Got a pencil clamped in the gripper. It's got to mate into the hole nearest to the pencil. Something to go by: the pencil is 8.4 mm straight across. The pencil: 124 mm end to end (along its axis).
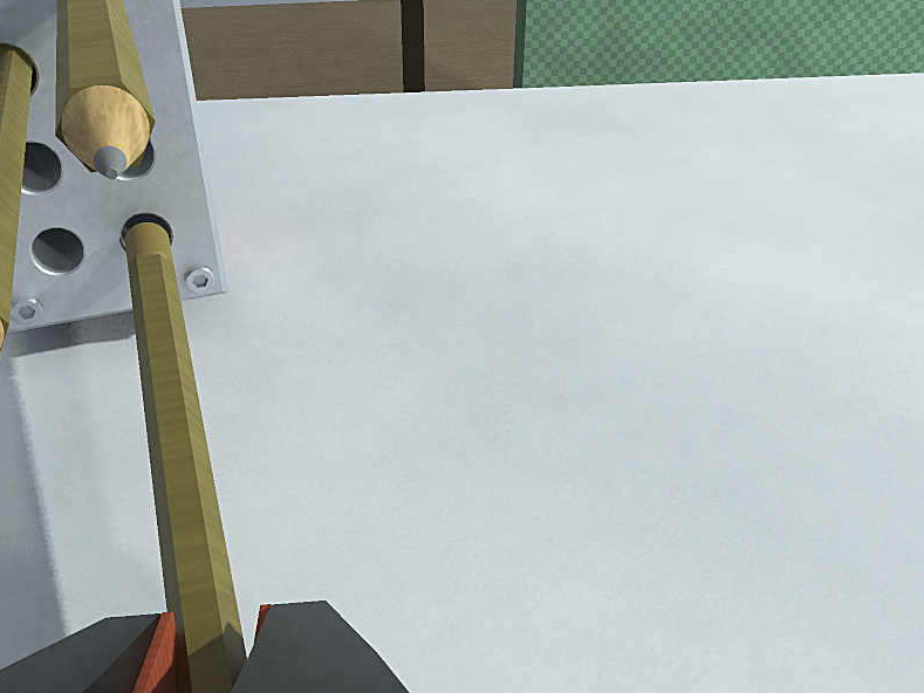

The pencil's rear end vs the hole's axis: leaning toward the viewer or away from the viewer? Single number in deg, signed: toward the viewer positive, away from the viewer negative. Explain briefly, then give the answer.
Leading end at (146, 238)
50 mm back along its center line: (171, 401)
If it were straight, that would be at (172, 377)
The difference has a component of 24.8 px away from the viewer
At about 5.37 px/mm, that's 24.8 / 5.37 = 4.6 mm
Its rear end leans asin(4.6 / 50) = 5° that way, so its leading end points toward the viewer
Answer: -5

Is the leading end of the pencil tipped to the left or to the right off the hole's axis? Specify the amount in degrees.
1 deg right
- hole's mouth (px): (146, 236)
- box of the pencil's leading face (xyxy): [130, 224, 163, 252]
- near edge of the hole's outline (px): (142, 214)
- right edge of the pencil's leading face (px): (163, 236)
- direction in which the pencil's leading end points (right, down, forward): [-0.26, -0.63, 0.73]
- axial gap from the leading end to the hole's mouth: 0.5 mm
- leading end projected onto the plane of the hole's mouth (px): (146, 237)
